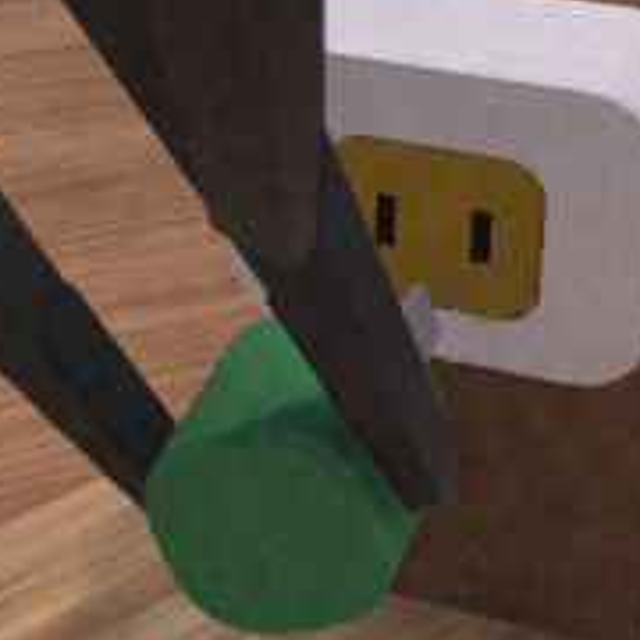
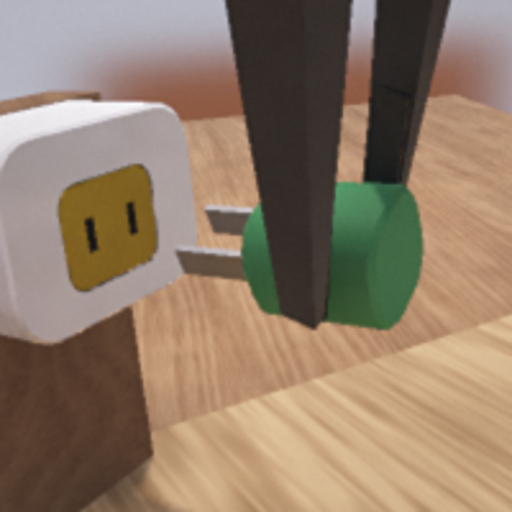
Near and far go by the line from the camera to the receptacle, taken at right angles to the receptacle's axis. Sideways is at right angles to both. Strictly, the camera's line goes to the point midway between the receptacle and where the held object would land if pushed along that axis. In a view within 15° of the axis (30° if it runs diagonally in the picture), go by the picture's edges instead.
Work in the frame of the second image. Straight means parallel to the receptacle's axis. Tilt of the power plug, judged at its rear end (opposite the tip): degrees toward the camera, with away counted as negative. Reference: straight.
-3°
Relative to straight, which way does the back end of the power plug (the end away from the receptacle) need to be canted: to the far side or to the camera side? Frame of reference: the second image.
Camera side
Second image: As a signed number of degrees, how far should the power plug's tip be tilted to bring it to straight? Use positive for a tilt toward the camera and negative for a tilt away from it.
-3°
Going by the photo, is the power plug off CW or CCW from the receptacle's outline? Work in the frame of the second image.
It's off 22° CCW.
